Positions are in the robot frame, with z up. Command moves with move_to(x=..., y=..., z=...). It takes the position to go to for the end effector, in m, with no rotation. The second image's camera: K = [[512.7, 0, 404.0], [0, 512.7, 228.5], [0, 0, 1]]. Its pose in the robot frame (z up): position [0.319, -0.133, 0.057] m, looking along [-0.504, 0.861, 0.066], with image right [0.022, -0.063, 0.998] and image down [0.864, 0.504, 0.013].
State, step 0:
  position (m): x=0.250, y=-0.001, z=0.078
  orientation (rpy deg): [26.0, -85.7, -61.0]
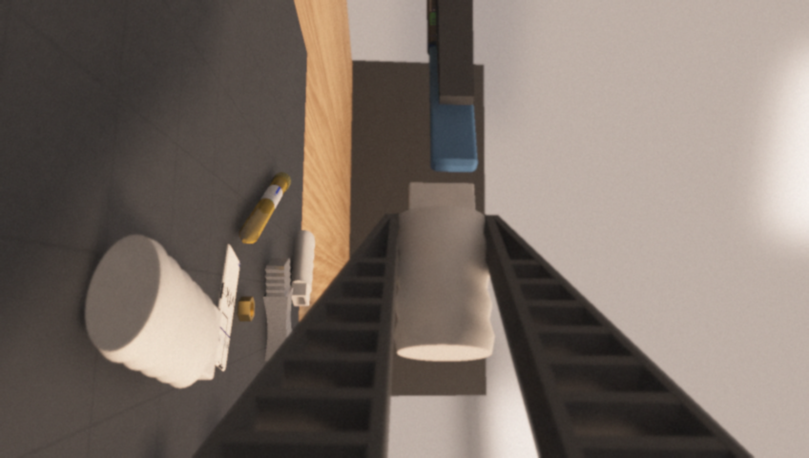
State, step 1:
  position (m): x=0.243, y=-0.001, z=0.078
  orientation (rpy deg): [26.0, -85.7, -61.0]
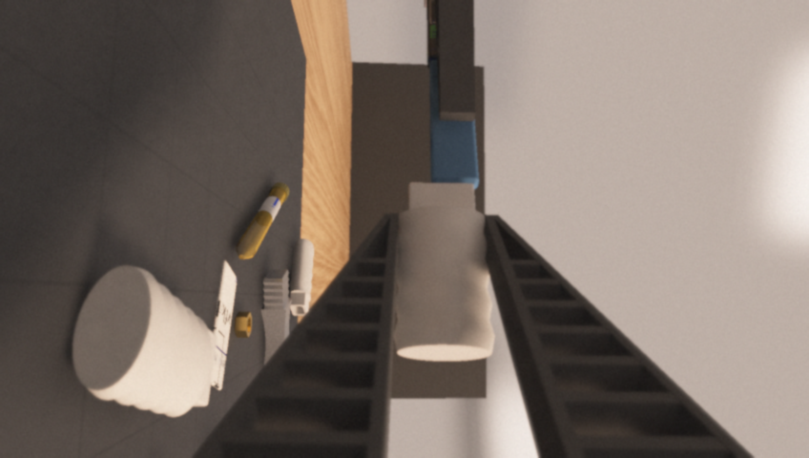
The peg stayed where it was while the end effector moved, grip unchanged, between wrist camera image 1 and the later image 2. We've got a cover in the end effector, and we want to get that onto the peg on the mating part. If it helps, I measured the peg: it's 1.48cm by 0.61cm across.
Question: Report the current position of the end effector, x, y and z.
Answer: x=0.243, y=-0.001, z=0.078

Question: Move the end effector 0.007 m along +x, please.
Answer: move_to(x=0.250, y=-0.001, z=0.078)

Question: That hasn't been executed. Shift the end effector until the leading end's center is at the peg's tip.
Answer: move_to(x=0.241, y=-0.001, z=0.083)

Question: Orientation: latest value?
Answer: [26.0, -85.7, -61.0]
